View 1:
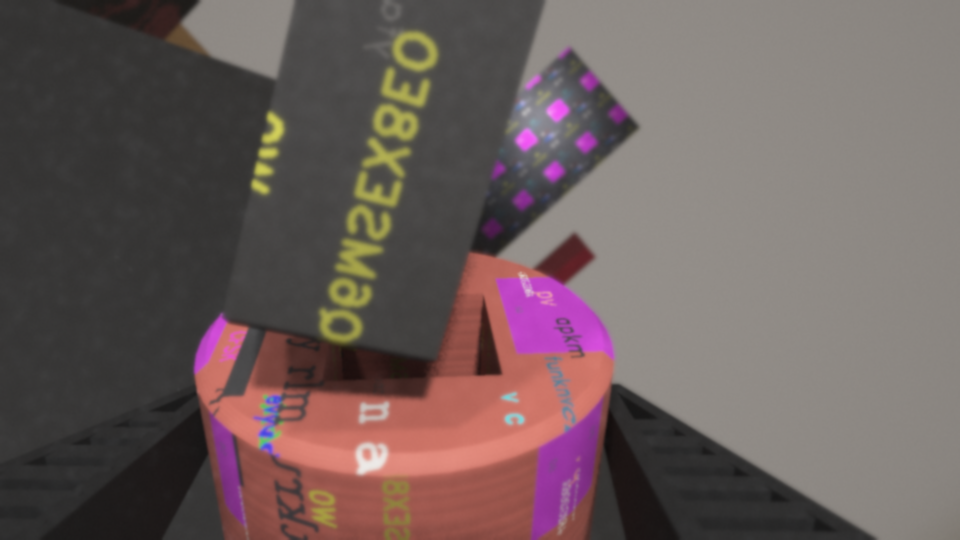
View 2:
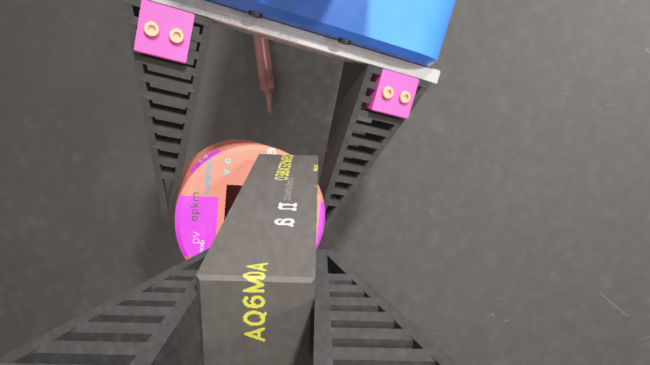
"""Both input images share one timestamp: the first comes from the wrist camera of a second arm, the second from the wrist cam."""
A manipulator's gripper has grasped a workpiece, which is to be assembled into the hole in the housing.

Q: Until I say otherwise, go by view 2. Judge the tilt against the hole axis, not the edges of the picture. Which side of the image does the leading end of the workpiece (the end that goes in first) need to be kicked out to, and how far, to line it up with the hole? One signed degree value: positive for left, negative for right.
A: 18°
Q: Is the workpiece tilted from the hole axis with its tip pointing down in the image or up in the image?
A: Up
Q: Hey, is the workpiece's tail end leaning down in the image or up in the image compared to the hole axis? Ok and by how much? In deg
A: 10° down
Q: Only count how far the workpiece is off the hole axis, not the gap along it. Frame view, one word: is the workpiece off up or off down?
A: up
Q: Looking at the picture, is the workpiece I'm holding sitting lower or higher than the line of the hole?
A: higher
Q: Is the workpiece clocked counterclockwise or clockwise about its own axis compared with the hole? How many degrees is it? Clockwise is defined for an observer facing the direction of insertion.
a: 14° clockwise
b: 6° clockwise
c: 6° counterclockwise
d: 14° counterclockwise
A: c
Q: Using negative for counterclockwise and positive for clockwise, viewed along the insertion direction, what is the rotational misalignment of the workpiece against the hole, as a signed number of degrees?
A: -6°
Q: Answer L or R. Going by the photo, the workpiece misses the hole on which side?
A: R
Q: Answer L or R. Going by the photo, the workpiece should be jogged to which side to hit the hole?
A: L
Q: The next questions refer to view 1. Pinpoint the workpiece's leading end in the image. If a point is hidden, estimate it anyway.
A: [330, 311]
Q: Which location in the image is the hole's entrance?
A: [412, 332]
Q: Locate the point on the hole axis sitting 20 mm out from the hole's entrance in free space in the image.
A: [410, 202]
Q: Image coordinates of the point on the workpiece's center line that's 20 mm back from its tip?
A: [374, 143]
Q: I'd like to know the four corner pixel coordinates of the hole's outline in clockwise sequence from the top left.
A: [337, 296], [483, 293], [502, 375], [321, 381]
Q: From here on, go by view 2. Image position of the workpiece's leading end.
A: [288, 182]
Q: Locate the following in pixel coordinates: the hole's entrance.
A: [254, 215]
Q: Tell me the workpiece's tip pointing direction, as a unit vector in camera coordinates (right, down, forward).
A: [-0.01, -0.31, 0.95]
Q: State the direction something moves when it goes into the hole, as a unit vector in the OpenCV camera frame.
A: [-0.32, -0.14, 0.94]
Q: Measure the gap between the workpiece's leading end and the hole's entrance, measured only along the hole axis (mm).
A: 12.3
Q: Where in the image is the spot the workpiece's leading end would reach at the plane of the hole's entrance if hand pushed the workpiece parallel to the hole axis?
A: [281, 177]
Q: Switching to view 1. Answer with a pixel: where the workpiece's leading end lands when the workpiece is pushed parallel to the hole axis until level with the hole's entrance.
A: [336, 399]
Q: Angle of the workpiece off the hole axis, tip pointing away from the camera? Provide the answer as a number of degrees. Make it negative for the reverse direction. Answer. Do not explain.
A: -11
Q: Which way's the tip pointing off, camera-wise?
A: Toward the camera.
